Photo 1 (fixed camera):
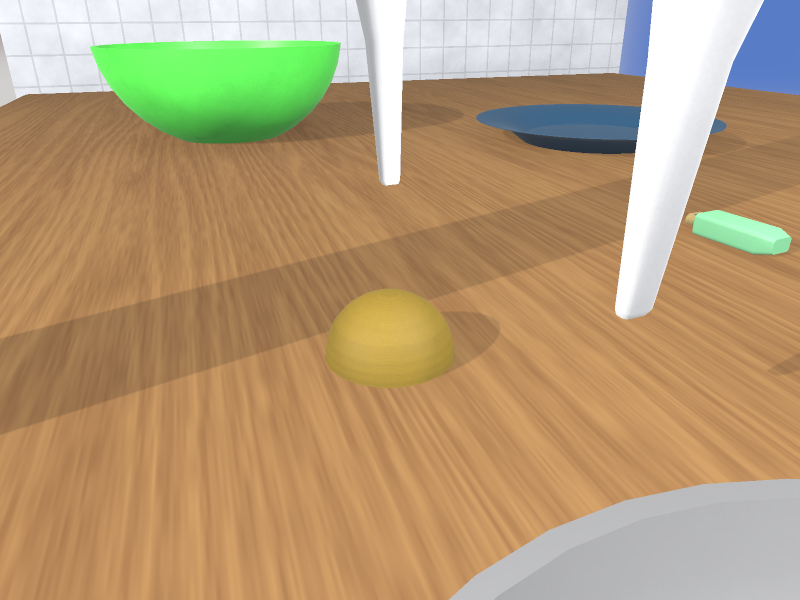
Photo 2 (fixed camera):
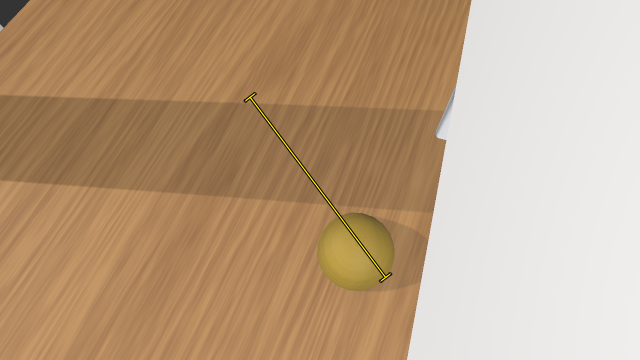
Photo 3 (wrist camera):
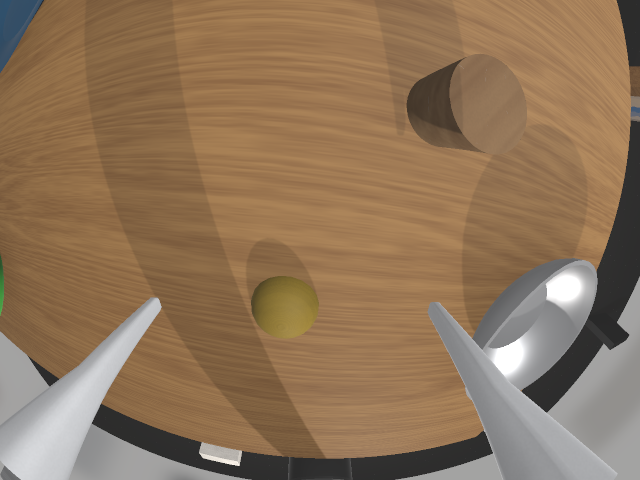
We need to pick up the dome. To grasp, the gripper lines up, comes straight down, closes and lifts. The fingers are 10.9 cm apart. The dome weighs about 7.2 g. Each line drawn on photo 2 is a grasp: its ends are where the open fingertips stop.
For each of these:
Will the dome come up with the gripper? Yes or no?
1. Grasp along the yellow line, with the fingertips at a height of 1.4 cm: No
